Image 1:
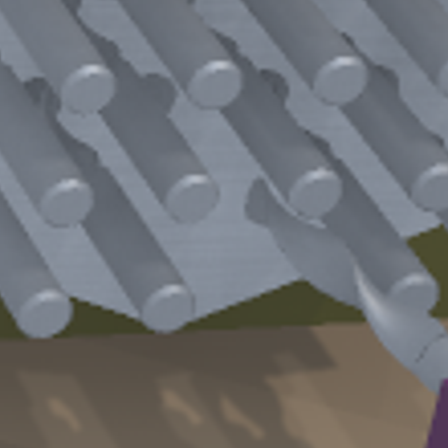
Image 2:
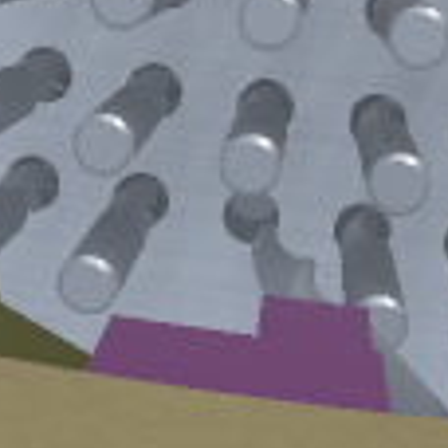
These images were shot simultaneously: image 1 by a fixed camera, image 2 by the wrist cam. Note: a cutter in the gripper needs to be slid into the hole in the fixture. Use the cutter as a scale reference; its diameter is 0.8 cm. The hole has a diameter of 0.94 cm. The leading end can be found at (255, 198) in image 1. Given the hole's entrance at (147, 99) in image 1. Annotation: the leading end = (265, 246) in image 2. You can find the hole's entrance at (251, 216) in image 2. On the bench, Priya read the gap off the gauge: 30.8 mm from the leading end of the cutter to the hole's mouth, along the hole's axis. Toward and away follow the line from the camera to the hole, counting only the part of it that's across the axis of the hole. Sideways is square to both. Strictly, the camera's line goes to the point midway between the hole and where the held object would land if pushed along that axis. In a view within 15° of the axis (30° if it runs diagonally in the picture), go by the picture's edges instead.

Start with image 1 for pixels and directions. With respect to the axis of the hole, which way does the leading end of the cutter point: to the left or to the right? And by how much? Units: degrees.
Left, 11 degrees
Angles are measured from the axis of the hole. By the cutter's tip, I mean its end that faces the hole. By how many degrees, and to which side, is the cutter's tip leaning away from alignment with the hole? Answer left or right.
11 degrees, left
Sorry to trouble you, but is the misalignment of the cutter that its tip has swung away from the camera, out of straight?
No
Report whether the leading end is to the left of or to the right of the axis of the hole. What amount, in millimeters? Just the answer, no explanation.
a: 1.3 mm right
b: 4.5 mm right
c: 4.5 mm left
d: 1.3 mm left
b
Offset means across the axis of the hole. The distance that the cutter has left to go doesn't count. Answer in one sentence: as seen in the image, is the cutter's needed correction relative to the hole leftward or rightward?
Its needed correction is leftward.
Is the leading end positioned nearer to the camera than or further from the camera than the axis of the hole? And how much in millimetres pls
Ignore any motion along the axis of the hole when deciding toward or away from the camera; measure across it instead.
Nearer, 0.6 mm
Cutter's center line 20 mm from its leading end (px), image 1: (347, 278)
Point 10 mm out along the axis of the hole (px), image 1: (173, 137)
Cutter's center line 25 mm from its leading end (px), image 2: (311, 305)
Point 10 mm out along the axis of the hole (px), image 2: (248, 230)
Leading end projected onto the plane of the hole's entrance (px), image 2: (272, 199)
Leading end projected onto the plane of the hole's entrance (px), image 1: (170, 81)
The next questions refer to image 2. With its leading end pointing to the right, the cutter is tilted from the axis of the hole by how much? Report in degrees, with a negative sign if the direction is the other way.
-15
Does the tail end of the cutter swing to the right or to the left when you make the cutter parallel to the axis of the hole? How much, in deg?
Left, 15 degrees
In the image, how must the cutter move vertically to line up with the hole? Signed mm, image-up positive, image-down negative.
-2.8 mm
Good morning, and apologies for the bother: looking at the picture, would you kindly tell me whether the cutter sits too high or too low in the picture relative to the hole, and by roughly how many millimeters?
Too high, by 2.8 mm
